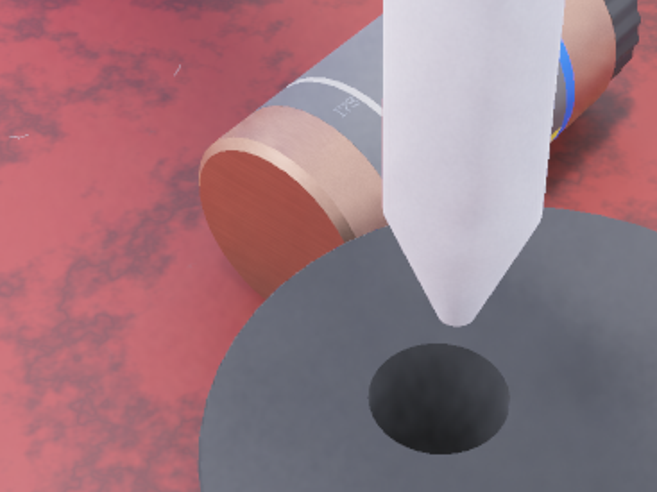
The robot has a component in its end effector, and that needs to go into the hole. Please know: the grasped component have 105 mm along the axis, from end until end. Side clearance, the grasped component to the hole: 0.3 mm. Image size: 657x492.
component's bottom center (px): [456, 313]
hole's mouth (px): [439, 397]
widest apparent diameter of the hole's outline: 142 px
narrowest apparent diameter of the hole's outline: 110 px
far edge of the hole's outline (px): [443, 343]
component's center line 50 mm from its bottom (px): [470, 64]
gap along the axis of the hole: 24 mm
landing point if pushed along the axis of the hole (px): [448, 399]
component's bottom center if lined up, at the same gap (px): [445, 311]
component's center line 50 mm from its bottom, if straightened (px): [475, 89]
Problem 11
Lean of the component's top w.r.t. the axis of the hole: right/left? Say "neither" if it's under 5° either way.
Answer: neither
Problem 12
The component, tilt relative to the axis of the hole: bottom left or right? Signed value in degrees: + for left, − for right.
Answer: -1
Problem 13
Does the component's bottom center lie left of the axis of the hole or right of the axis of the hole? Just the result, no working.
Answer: right
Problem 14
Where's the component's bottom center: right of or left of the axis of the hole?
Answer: right
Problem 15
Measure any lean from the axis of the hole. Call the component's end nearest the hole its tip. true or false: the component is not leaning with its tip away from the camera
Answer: true
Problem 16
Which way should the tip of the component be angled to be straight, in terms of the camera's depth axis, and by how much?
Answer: Away from the camera, 7°
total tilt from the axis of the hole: 7°
